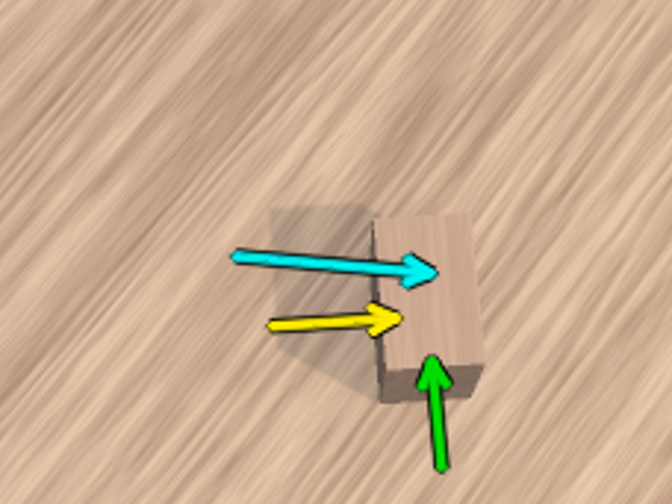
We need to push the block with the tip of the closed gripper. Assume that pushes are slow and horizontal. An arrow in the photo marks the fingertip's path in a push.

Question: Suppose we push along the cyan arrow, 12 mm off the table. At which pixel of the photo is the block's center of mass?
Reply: [423, 311]

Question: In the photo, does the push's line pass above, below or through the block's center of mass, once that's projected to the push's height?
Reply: Above it

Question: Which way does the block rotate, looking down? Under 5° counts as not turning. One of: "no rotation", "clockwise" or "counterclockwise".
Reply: clockwise
